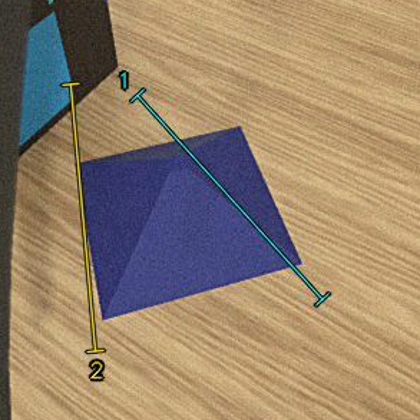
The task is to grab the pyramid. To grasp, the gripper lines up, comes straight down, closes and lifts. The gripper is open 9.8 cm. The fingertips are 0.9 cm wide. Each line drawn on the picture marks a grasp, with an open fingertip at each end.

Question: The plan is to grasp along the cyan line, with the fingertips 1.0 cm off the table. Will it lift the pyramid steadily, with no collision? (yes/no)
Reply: no
